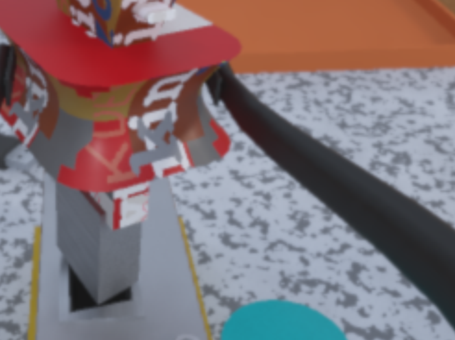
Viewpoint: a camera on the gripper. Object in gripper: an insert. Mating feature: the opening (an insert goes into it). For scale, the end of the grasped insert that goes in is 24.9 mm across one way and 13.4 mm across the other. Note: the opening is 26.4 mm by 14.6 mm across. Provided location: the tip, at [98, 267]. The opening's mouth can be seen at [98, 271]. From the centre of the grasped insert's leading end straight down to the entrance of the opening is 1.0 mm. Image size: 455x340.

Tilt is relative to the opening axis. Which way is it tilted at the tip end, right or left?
left
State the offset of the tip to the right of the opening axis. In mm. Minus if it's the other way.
-0.1
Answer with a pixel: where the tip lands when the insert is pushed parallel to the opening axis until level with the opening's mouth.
[98, 270]
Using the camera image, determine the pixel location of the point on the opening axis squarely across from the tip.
[98, 268]
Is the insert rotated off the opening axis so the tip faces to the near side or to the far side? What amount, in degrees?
0°
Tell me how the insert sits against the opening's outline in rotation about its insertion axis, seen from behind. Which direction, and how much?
Counterclockwise, 26 degrees
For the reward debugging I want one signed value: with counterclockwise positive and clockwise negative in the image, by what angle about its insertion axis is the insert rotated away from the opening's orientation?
26°
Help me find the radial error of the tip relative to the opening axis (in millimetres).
0.4 mm
